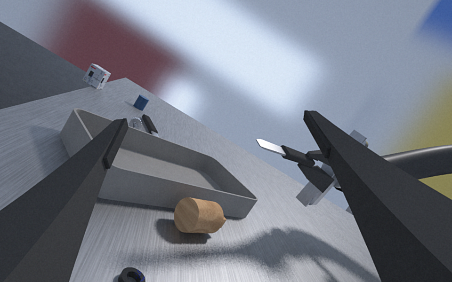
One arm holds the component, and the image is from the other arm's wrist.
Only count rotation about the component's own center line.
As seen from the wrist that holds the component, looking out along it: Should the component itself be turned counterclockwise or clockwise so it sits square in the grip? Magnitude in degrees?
14 degrees clockwise

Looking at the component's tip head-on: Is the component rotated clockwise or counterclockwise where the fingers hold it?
Clockwise

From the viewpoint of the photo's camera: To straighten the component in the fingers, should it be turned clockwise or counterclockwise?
Counterclockwise

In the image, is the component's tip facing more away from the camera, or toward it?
Toward

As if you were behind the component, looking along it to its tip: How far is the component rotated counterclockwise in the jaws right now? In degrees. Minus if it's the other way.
14
